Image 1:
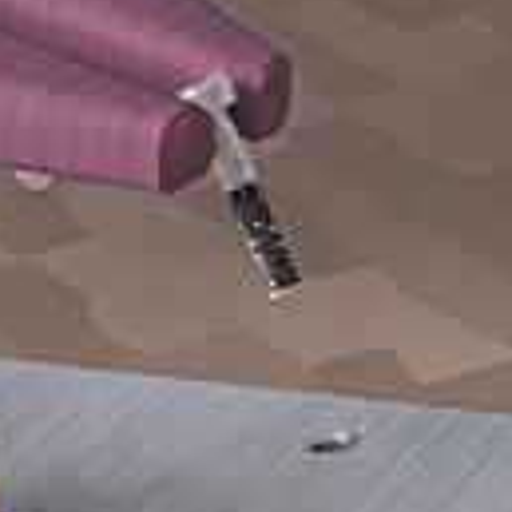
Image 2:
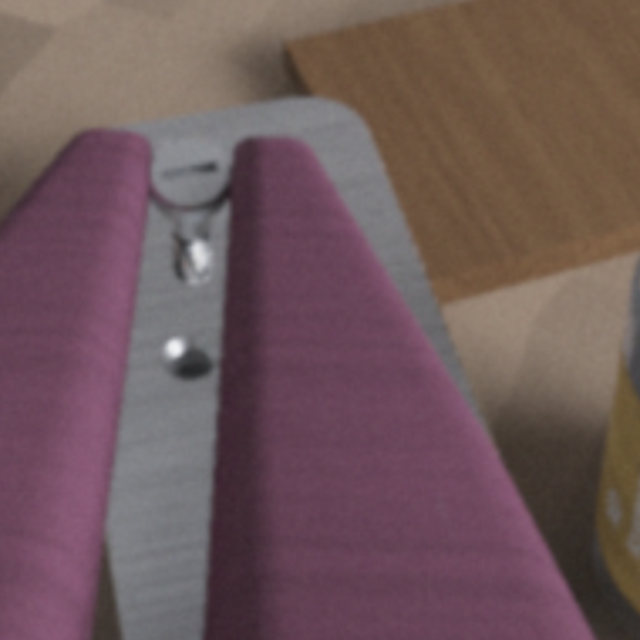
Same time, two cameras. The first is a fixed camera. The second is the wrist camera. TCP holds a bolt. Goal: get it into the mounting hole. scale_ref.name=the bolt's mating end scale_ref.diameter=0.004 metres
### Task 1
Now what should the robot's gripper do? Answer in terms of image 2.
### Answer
Swing the bolt's rear end 24.1° away from the camera, pivoting on its bottom. Shift the bolt 1.2 mm left and 3.7 mm away from the camera. Then push it straight in.
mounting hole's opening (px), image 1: (329, 441)
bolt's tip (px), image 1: (287, 288)
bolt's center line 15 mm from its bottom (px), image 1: (231, 163)
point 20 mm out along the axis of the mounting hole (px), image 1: (321, 269)
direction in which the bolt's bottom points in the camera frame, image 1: [0.40, 0.91, 0.05]
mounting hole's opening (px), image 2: (190, 358)
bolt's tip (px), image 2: (192, 268)
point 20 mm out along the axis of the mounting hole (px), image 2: (177, 229)
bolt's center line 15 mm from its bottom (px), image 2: (190, 211)
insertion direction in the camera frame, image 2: [0.02, 0.76, 0.65]
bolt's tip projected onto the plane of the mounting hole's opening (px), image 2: (203, 381)
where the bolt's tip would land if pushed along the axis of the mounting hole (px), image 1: (295, 440)
